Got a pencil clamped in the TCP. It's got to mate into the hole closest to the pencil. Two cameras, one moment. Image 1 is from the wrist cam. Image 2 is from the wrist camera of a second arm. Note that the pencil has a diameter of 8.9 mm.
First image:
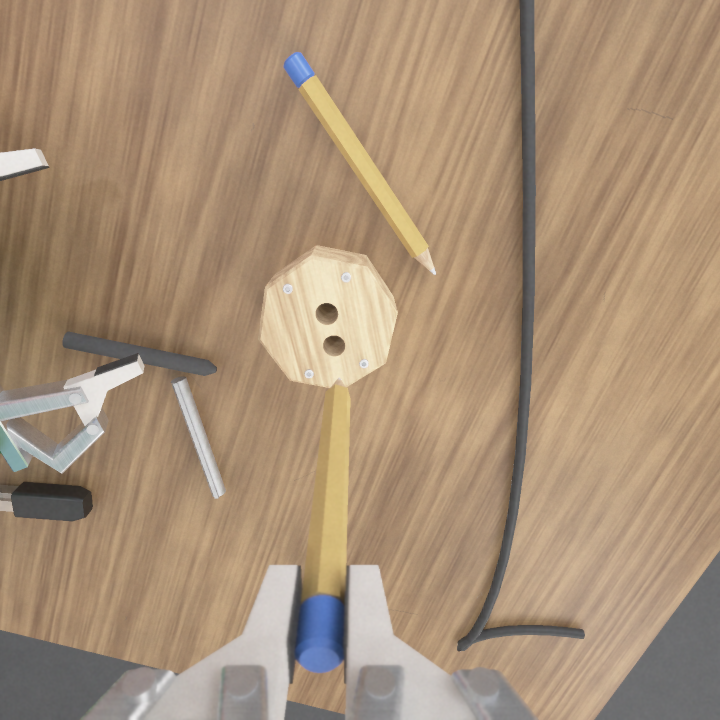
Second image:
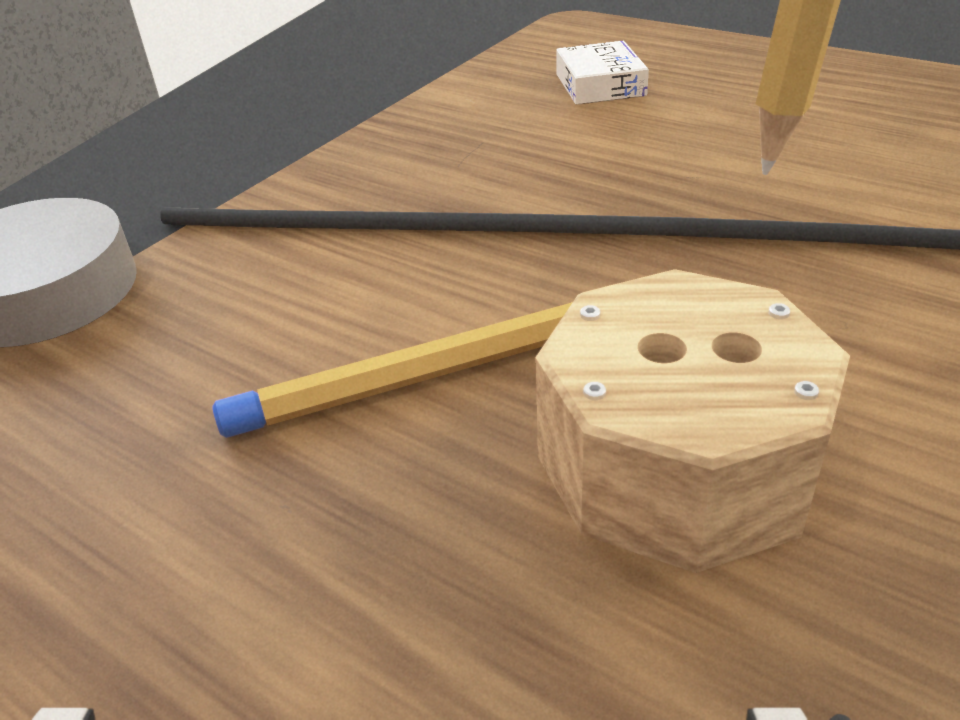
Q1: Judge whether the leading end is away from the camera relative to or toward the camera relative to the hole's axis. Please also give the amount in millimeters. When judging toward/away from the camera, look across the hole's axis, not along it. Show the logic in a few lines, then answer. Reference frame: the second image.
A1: The second image: leading end at (765, 173), hole at (736, 347)
The first image: leading end at (339, 378), hole at (334, 345)
Let g be the gap along the axis, d the offset away from the second image's camera, and s the offset to the right in the second image
s ≈ -0.1 mm
In the second image it looks 30.2 mm out along the axis: 0.79 g + 0.61 d = 30.2
In the first image it looks 3.4 mm across the axis (right is positive): 1.0 d + 0.08 s = 3.4
Solving: g = 35.6 mm, d = 3.4 mm
Answer: away, 3.4 mm

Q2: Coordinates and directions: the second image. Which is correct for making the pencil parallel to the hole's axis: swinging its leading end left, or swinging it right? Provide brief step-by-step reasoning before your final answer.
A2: Leading end at (765, 173)
20 mm back along its center line: (795, 58)
If it were straight, that would be at (784, 57)
The difference has a component of 10.8 px right
At about 6.7 px/mm, that's 10.8 / 6.7 = 1.6 mm
Its tail end leans asin(1.6 / 20) = 5° that way, so its leading end points left
Answer: right
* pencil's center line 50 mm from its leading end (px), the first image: (333, 463)
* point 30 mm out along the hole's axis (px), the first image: (330, 372)
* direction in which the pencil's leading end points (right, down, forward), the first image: [0.00, -0.42, 0.91]
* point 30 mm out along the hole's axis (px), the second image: (759, 211)
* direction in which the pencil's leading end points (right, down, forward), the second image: [-0.02, 0.76, 0.65]
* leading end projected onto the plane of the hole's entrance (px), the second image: (737, 336)
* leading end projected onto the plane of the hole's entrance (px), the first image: (342, 346)

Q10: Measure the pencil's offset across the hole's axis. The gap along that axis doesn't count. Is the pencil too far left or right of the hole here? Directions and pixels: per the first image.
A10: right

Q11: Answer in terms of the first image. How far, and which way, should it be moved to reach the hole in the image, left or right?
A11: 3.5 mm left
